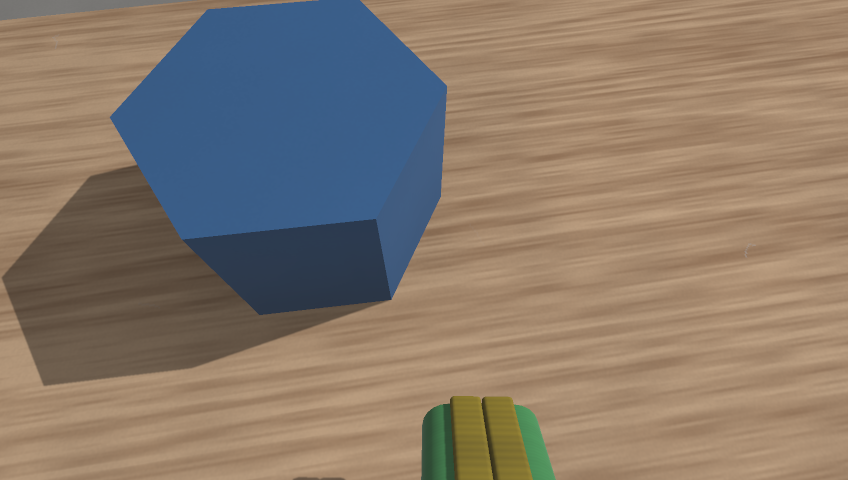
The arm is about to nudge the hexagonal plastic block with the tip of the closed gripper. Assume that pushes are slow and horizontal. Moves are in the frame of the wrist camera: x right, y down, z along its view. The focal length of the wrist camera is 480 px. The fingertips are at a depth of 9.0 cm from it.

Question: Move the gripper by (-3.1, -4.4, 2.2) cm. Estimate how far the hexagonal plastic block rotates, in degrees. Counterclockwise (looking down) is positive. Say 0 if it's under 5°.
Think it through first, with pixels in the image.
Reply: The push goes from (478, 450) to (335, 219).
In the image, it goes mostly up.
The center of mass is at (305, 164).
The push's line passes through the center of mass.
Pushing up, through the center of mass, slides it with almost no turn.
Answer: 0
